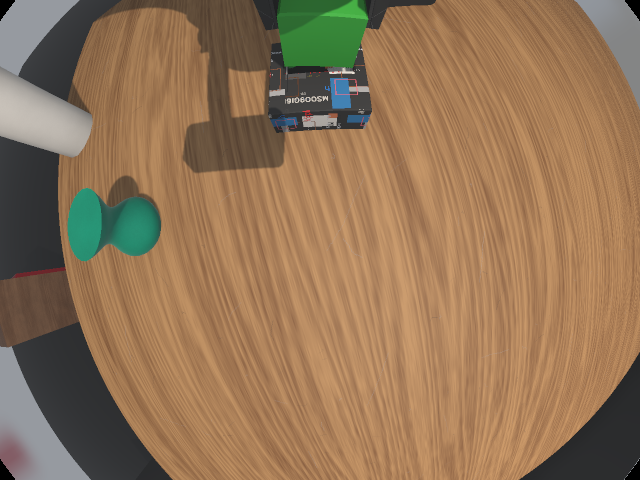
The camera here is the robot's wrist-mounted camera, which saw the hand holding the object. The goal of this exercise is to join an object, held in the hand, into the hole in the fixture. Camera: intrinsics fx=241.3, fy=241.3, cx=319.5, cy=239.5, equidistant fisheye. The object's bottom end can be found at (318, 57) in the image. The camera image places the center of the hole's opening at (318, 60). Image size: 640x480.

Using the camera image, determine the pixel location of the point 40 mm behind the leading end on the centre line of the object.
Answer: (322, 11)
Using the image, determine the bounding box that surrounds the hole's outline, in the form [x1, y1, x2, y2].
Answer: [284, 50, 354, 73]
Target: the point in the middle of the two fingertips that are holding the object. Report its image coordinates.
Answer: (322, 17)
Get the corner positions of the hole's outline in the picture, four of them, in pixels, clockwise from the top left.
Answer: (285, 53), (351, 50), (354, 70), (284, 73)
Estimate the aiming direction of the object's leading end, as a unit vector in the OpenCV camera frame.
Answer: [-0.04, -0.11, 0.99]
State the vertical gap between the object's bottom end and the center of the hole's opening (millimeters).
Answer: 1.9 mm
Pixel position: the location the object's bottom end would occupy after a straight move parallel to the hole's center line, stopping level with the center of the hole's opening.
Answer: (318, 59)
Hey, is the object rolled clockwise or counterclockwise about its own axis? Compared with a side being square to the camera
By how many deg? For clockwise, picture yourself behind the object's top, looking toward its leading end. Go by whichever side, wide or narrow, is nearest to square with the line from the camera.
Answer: Counterclockwise, 3.1°
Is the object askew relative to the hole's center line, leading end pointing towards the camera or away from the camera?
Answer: Away
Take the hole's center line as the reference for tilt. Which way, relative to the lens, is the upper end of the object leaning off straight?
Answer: Toward the lens
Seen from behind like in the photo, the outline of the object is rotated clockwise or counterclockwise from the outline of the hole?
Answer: clockwise
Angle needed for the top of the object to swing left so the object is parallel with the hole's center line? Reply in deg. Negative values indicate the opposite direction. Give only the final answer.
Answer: 3.4
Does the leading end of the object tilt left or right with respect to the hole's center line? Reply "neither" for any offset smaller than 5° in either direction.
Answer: neither
